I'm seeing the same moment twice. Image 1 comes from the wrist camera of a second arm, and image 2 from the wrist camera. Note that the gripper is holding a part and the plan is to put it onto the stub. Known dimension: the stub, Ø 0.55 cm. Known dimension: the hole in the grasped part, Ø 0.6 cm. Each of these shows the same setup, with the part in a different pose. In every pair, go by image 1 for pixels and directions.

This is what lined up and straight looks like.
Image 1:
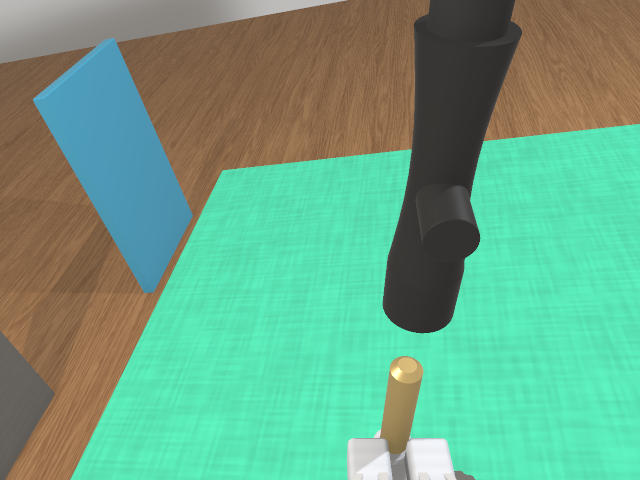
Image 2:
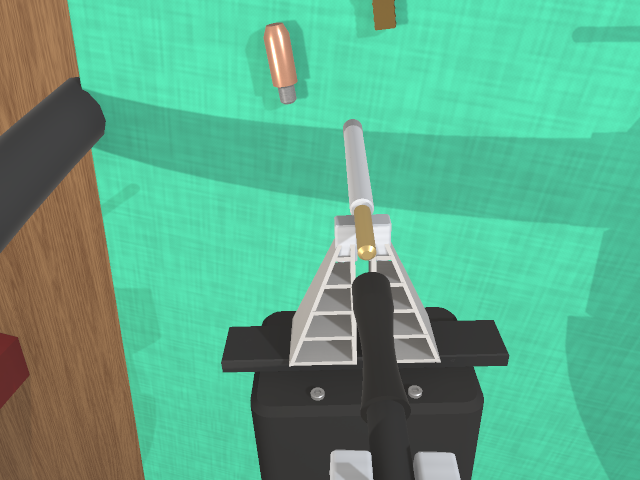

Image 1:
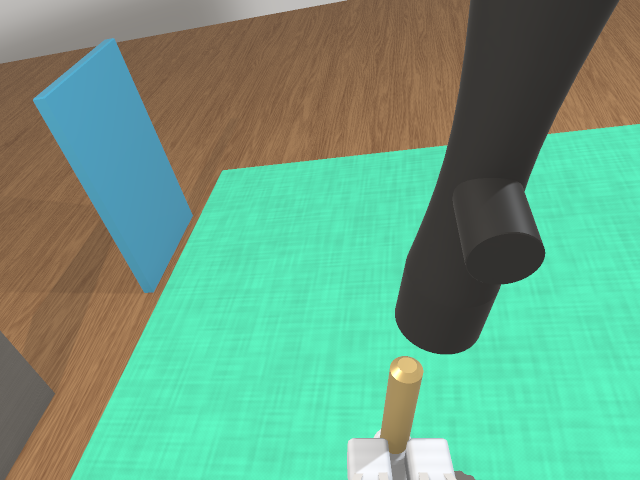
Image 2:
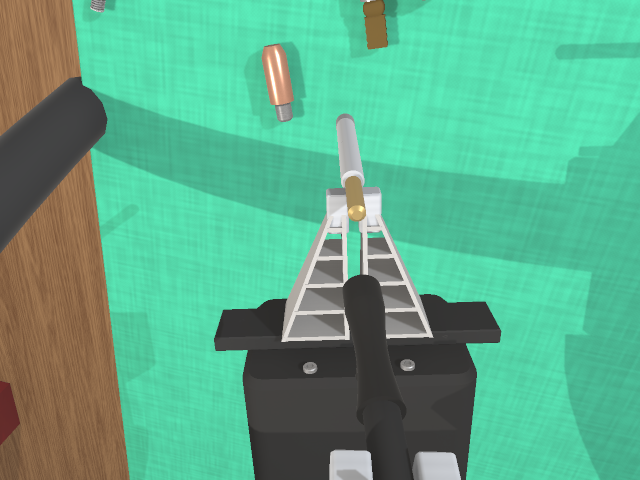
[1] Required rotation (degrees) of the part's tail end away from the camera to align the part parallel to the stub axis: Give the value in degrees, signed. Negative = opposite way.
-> +4
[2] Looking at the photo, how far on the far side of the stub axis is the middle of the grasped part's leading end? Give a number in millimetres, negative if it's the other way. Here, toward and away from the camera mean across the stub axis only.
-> -10
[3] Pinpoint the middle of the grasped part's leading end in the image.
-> (437, 319)
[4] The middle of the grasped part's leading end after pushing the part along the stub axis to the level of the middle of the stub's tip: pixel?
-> (414, 423)
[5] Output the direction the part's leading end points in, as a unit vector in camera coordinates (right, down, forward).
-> [-0.03, 0.71, 0.70]
